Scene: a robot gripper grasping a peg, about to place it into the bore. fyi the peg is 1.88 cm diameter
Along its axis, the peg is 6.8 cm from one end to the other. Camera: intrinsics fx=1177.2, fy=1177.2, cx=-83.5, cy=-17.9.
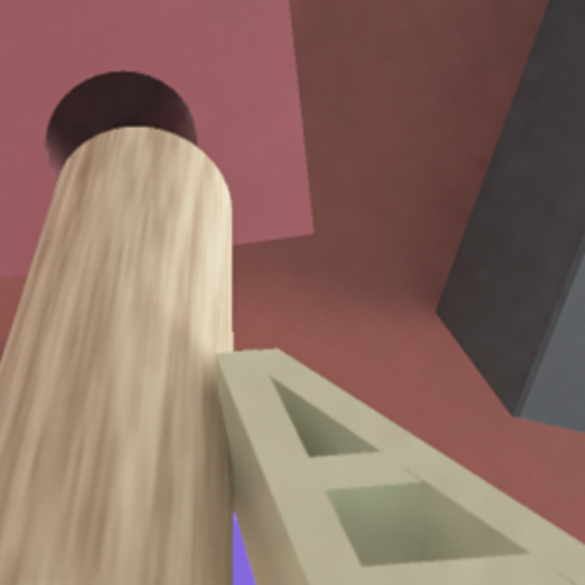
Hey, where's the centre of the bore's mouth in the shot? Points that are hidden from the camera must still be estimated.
[120, 142]

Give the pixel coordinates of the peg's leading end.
[142, 199]

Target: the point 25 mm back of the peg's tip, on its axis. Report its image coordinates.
[123, 324]

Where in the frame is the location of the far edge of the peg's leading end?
[161, 259]

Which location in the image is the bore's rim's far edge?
[142, 208]

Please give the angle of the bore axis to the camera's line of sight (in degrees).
23

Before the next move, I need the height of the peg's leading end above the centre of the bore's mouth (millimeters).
21.9

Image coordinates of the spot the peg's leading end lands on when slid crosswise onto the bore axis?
[144, 217]

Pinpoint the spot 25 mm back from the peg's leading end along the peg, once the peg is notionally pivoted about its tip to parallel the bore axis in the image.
[181, 319]

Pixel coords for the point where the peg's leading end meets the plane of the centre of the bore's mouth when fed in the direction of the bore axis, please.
[118, 127]

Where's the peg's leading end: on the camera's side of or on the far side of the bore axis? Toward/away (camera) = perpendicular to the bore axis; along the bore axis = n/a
Camera's side

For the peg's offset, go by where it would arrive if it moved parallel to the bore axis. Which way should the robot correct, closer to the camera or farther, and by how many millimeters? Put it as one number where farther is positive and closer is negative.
+2.1 mm

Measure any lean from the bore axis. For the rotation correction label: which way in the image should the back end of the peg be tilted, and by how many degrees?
Right, 12°
